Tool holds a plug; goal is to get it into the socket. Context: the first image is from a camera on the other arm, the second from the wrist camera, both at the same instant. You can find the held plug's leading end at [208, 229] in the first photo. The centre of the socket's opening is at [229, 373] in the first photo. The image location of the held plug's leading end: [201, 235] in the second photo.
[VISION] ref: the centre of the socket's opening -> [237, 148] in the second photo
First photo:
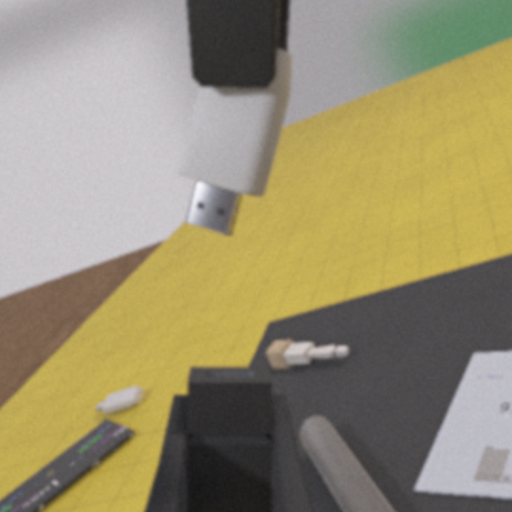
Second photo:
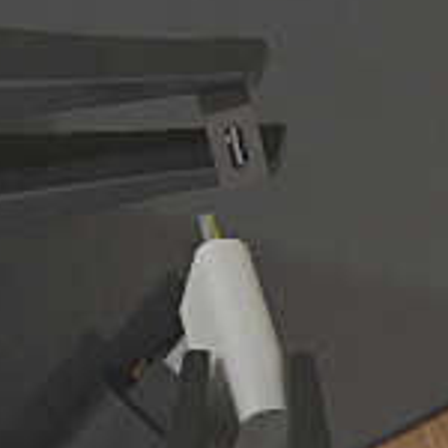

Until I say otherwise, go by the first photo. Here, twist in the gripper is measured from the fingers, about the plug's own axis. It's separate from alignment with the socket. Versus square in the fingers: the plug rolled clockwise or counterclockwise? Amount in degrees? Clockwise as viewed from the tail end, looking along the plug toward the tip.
clockwise, 12 deg
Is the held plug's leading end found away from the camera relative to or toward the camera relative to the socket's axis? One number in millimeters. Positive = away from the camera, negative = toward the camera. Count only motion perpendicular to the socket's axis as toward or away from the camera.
-8.0
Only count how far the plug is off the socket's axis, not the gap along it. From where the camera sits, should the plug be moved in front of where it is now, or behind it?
behind
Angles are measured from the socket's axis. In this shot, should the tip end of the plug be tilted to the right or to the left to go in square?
It should be tilted to the right.
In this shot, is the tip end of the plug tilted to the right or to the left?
It's tilted to the left.
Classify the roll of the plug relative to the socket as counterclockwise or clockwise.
clockwise
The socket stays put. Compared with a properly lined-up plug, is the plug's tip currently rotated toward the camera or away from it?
The tip is rotated 2° toward the camera.
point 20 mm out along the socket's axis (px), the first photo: [229, 252]
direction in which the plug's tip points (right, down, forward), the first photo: [-0.26, 0.96, -0.10]
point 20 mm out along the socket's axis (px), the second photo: [259, 219]
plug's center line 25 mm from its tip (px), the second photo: [247, 404]
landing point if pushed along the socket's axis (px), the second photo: [182, 143]
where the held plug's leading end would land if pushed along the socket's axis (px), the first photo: [207, 391]
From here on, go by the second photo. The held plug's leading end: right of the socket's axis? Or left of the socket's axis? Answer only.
left
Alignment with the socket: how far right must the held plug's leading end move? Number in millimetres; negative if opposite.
8.0
